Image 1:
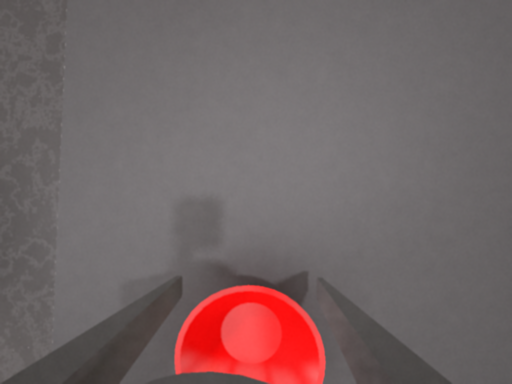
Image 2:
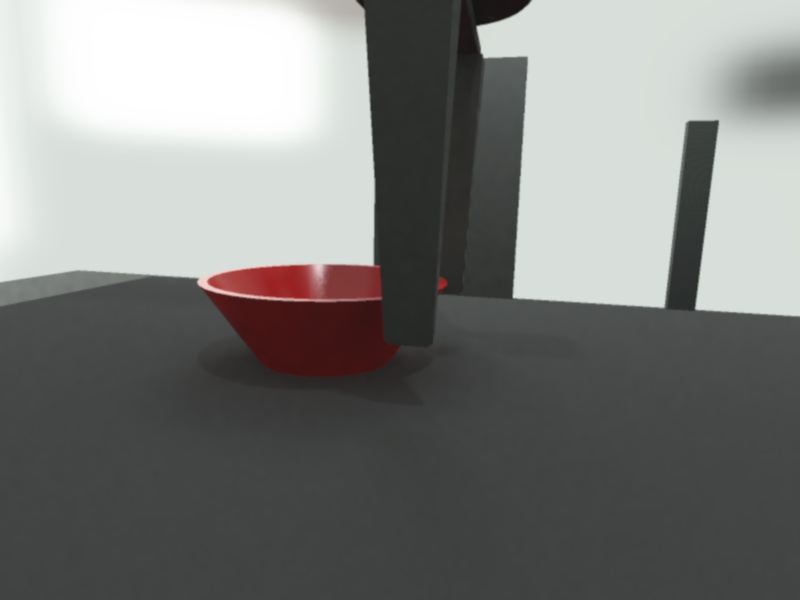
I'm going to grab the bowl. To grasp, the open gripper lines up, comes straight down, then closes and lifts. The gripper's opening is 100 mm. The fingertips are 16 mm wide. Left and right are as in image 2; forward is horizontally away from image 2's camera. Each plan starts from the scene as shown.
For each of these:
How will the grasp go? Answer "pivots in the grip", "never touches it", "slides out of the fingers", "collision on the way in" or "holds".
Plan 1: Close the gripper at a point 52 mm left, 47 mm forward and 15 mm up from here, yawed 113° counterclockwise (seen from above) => never touches it
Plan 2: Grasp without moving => slides out of the fingers
